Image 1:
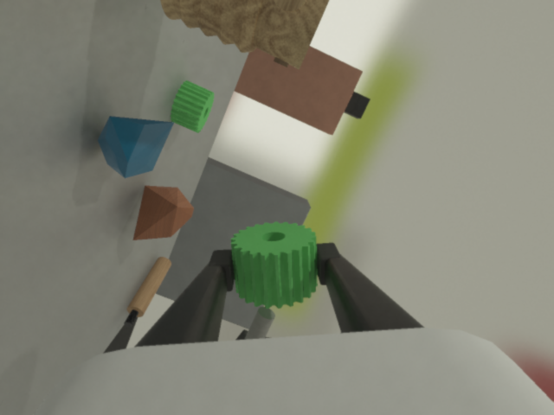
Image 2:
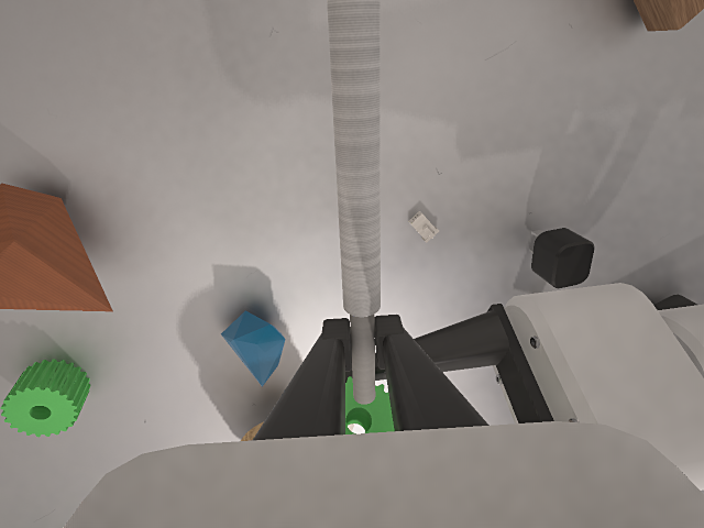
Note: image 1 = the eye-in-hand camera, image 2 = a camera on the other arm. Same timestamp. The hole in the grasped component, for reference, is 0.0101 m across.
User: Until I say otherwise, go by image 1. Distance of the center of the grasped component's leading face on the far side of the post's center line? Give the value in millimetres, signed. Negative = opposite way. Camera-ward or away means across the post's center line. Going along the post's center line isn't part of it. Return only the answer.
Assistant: 2

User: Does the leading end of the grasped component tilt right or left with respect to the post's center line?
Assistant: Right

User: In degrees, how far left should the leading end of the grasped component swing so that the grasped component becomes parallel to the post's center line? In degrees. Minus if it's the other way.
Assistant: 25.0
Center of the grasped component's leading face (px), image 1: [276, 284]
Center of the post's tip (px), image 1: [266, 312]
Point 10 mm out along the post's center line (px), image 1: [275, 294]
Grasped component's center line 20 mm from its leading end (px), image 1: [273, 242]
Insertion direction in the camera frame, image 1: [-0.38, 0.88, 0.29]
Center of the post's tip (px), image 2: [364, 395]
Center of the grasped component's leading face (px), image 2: [359, 420]
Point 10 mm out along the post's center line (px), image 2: [364, 414]
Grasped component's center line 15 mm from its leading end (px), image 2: [355, 430]
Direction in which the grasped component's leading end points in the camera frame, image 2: [0.06, -0.59, -0.81]
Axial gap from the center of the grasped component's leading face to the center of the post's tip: 14 mm
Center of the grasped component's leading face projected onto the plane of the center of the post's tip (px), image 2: [358, 395]
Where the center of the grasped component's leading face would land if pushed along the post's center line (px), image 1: [264, 309]

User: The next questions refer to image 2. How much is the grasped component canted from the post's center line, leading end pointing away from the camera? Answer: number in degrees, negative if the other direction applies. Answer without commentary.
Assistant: -25.0
